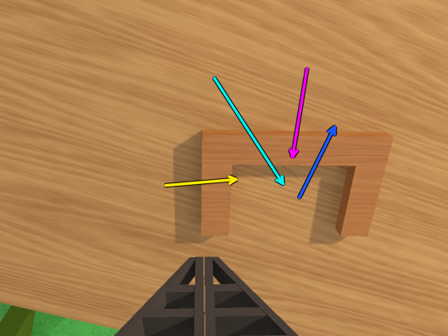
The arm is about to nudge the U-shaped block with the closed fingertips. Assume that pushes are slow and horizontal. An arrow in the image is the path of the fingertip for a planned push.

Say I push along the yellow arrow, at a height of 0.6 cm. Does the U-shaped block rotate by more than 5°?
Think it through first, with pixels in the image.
The push goes from (165, 185) to (236, 179).
In the image, it goes mostly right.
The center of mass is at (290, 173).
The push's line passes through the center of mass.
Pushing right, through the center of mass, slides it with almost no turn.
Answer: No
